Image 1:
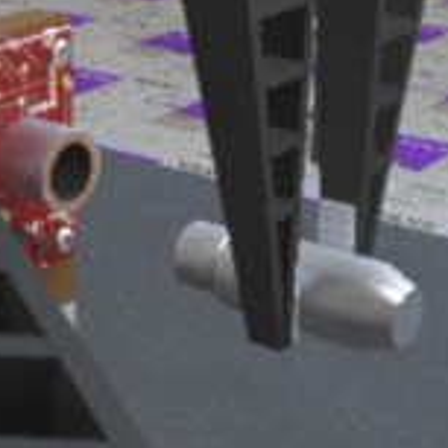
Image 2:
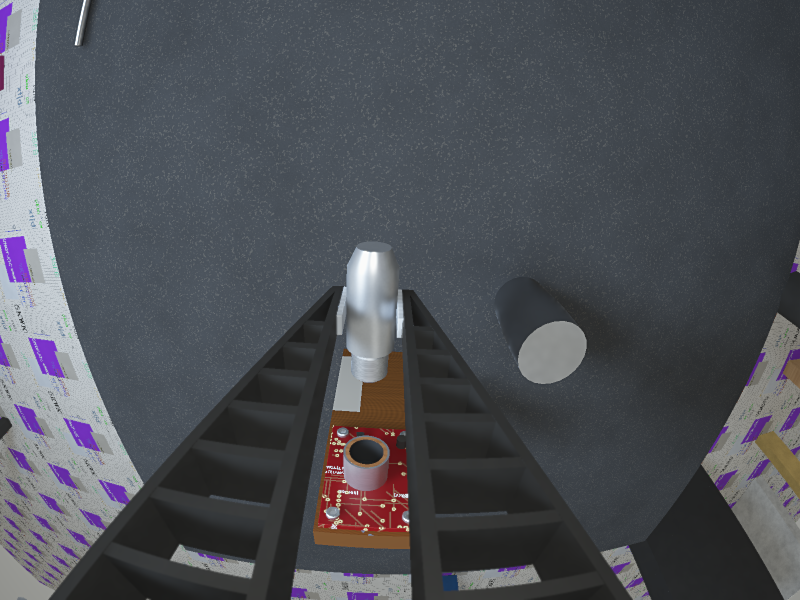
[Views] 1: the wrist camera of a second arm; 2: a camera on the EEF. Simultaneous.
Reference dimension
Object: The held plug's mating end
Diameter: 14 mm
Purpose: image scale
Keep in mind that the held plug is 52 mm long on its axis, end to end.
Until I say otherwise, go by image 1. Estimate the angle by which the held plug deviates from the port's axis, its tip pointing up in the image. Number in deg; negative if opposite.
-1

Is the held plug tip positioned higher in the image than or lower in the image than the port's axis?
Lower

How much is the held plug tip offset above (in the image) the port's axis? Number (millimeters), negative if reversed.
-9

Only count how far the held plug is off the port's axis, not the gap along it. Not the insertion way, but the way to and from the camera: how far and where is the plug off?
5 mm too far from the camera

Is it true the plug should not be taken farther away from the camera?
Yes
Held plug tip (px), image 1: (185, 250)
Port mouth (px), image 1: (71, 171)
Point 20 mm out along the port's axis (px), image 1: (139, 192)
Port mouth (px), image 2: (366, 451)
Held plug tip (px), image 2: (369, 375)
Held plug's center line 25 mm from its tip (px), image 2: (371, 318)
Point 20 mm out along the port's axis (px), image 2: (367, 416)
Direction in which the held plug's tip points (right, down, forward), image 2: [-0.07, 0.90, 0.44]
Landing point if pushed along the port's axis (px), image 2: (366, 434)
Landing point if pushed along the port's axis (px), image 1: (73, 214)
